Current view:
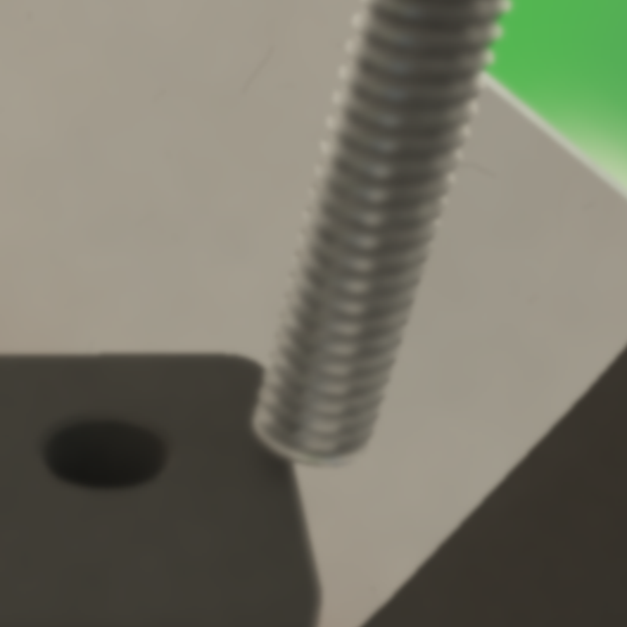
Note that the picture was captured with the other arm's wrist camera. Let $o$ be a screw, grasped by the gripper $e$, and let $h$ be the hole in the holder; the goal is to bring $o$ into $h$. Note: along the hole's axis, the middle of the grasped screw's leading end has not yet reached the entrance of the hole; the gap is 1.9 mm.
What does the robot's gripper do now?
Tilt the screw's tail end 7.1° to the left, pivoting on its tip. Shift the screw 14 mm to the left. Then guide it straight in.
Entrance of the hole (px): (105, 448)
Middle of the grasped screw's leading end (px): (309, 435)
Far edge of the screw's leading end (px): (308, 405)
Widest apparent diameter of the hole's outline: 127 px
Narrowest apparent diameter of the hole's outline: 71 px
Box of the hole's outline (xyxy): [42, 414, 169, 485]
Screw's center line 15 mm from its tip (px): (367, 231)
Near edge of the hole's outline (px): (99, 485)
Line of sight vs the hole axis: 56.0°
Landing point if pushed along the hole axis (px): (306, 458)
